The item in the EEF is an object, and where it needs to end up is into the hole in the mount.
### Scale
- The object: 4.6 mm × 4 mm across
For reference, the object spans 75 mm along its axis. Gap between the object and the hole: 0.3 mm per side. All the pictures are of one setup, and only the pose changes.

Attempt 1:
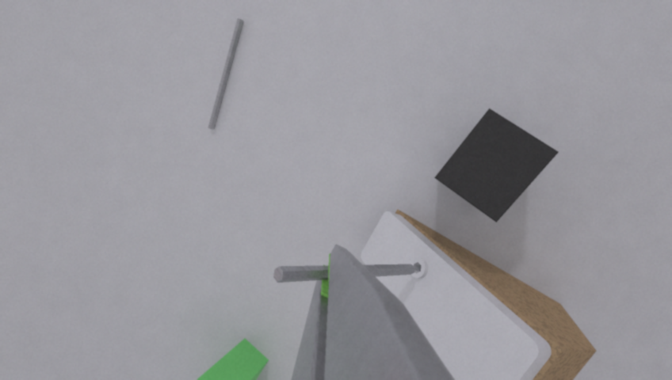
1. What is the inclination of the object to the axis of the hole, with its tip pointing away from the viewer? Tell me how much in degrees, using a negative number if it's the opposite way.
+12
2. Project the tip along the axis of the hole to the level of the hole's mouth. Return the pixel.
(421, 271)
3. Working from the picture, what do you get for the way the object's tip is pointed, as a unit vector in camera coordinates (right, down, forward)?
[0.69, 0.17, 0.71]

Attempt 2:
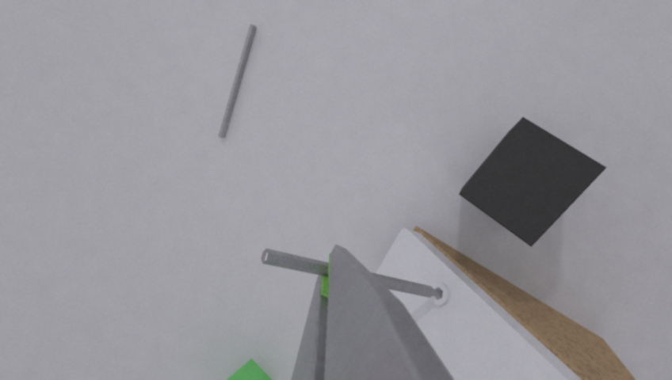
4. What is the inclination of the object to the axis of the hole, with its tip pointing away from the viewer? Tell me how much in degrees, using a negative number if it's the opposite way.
0
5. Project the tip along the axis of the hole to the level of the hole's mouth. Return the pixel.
(438, 293)
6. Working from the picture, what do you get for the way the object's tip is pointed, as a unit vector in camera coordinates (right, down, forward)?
[0.82, 0.31, 0.48]

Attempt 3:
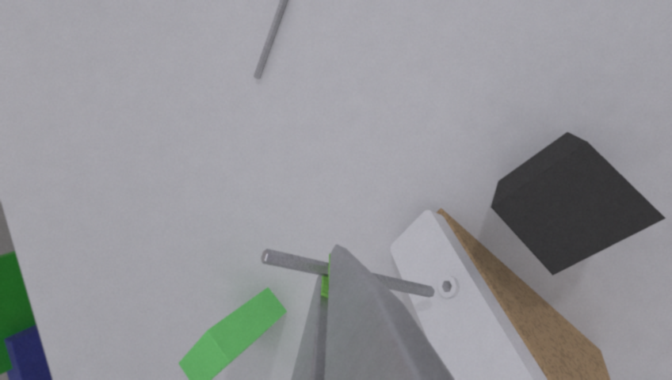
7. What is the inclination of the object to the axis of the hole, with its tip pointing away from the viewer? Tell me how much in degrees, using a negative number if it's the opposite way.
0
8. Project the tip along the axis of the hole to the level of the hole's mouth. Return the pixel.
(446, 295)
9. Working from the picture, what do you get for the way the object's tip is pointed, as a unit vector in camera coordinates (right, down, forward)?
[0.82, 0.31, 0.48]

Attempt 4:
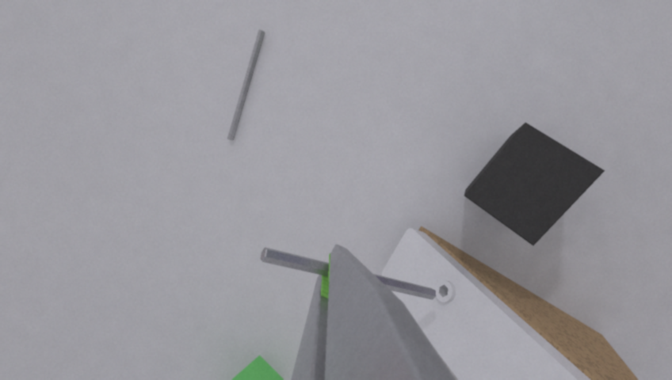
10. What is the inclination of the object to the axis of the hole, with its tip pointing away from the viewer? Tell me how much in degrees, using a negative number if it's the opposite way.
-1
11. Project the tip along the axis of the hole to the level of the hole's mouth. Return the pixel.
(450, 297)
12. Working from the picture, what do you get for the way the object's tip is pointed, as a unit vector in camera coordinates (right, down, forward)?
[0.83, 0.32, 0.45]
